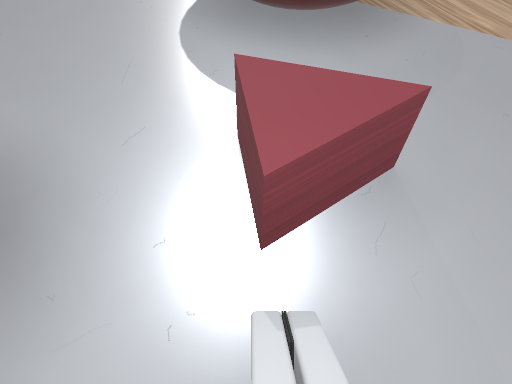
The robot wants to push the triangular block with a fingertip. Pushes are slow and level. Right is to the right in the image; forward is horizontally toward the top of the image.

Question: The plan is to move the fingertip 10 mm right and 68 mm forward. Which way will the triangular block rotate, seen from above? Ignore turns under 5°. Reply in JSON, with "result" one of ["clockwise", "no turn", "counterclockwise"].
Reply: {"result": "clockwise"}
